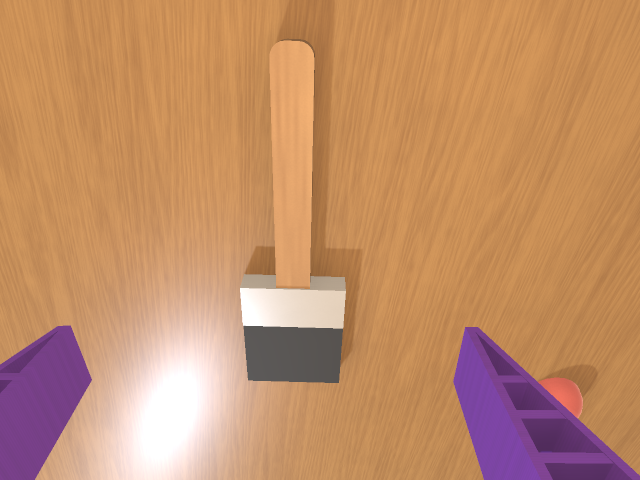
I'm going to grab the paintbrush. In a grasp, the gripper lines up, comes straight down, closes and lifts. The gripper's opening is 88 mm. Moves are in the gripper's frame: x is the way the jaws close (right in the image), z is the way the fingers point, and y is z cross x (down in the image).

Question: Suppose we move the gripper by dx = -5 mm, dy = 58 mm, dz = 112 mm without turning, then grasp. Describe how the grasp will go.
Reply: It's held firmly, and lifts cleanly.
